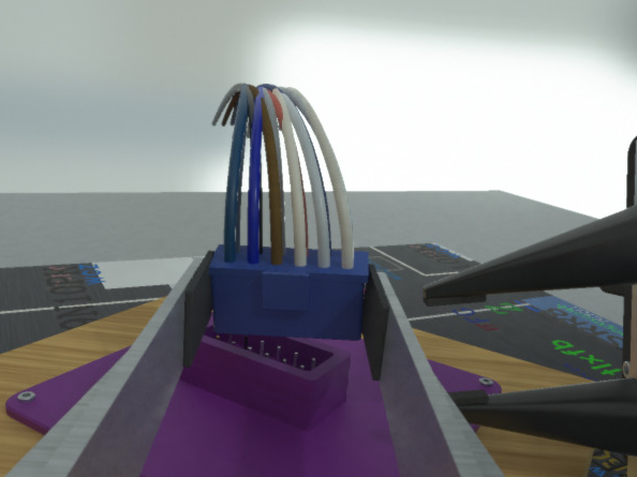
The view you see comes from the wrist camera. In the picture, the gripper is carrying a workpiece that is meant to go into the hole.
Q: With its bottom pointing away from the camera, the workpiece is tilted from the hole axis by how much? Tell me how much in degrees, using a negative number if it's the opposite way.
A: 7
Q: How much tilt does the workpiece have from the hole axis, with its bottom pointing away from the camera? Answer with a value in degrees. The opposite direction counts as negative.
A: 7
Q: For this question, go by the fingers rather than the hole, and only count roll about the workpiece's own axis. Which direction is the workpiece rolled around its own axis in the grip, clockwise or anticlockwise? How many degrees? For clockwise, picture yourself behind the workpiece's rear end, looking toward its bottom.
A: 5° clockwise
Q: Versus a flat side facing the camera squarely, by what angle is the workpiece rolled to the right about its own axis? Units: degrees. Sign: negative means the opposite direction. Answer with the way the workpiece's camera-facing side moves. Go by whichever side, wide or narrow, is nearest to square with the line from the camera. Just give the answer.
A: -7
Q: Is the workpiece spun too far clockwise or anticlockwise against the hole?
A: anticlockwise
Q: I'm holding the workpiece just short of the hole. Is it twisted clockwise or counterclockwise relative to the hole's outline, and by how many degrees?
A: Counterclockwise, 27 degrees.
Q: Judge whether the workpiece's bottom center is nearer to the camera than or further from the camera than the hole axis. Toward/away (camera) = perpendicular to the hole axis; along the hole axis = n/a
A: nearer
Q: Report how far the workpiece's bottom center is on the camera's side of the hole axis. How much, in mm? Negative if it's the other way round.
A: 9.5
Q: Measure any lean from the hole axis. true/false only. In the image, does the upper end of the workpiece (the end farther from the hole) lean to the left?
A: true
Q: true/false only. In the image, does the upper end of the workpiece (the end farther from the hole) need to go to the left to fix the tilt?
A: false
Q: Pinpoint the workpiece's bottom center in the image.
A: (290, 323)
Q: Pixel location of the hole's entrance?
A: (264, 342)
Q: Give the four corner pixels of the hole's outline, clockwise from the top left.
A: (196, 332), (228, 318), (336, 353), (308, 372)
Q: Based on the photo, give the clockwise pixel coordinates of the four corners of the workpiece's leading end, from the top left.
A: (224, 307), (362, 314), (361, 341), (212, 333)
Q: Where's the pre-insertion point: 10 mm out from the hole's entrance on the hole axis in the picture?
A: (266, 311)
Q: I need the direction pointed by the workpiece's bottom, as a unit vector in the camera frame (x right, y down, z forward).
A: [-0.03, 0.90, 0.43]
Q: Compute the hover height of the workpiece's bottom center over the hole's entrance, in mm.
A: 10.5
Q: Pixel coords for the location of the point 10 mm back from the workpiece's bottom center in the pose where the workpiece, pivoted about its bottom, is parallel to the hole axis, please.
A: (292, 289)
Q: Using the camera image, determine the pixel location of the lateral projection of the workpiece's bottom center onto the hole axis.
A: (267, 309)
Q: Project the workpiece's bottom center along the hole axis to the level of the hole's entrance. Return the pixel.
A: (287, 358)
